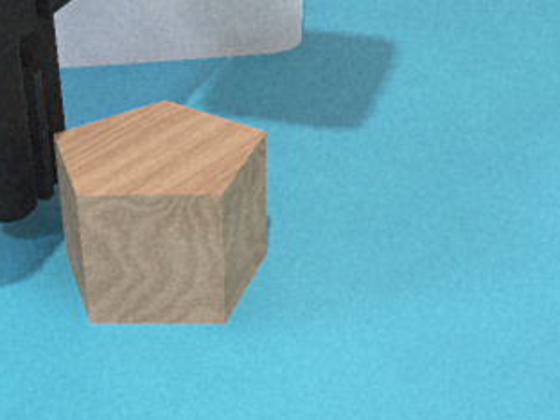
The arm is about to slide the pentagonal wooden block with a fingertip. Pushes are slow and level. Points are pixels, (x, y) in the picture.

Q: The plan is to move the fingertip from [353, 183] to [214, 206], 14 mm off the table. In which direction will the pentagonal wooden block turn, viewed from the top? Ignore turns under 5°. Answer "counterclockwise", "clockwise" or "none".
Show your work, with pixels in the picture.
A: In the picture, it goes mostly left.
The center of mass is at [160, 212].
The push's line passes through the center of mass.
Pushing left, through the center of mass, slides it with almost no turn.
Answer: none
